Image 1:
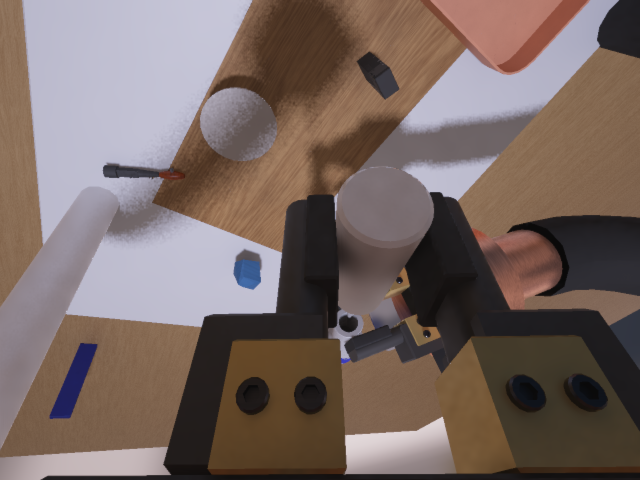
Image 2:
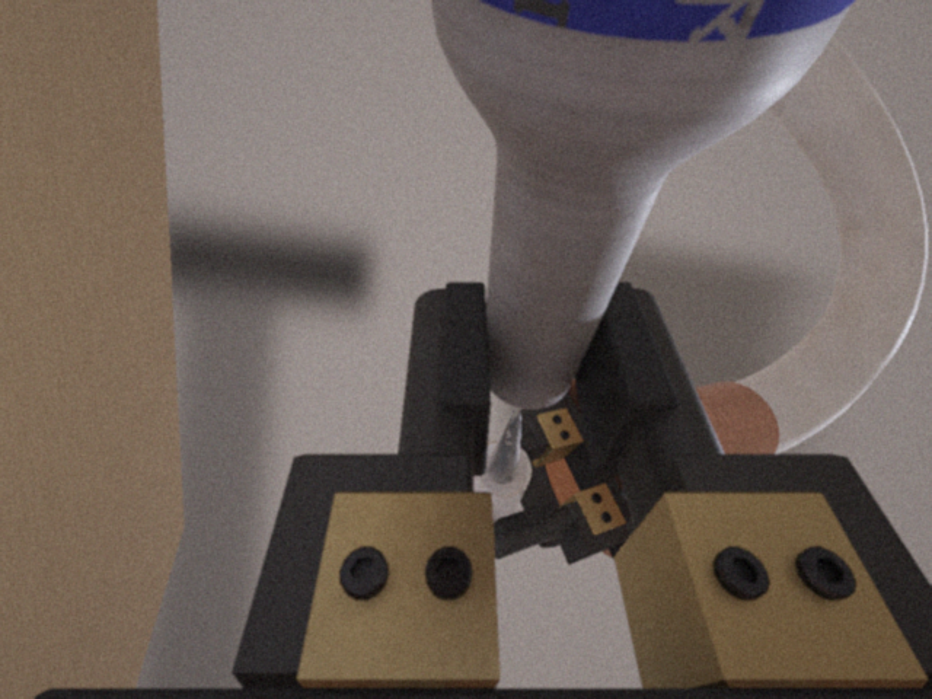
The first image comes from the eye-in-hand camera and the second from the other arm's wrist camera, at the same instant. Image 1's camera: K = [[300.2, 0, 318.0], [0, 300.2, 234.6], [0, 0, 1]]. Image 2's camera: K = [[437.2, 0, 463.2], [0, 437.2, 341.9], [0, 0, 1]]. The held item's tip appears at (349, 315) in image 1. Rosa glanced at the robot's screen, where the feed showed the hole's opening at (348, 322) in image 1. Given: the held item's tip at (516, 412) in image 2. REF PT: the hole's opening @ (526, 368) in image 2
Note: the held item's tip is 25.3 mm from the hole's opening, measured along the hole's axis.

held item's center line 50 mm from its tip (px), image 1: (358, 286)
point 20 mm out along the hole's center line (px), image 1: (350, 315)
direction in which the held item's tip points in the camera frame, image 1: [0.03, 0.45, 0.89]
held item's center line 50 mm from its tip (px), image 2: (501, 470)
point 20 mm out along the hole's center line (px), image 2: (516, 409)
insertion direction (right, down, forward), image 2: [0.00, -0.54, -0.84]
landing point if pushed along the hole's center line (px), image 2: (529, 361)
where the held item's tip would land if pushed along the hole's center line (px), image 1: (346, 324)
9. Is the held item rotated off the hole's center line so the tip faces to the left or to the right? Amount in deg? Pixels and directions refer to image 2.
0 degrees
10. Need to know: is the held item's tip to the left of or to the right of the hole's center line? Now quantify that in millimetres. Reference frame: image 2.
0 mm
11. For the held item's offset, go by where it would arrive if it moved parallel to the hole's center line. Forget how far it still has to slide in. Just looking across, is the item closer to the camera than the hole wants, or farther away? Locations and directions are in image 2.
farther away
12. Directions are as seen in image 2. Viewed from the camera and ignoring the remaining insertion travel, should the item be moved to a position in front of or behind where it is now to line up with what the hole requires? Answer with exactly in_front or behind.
in_front
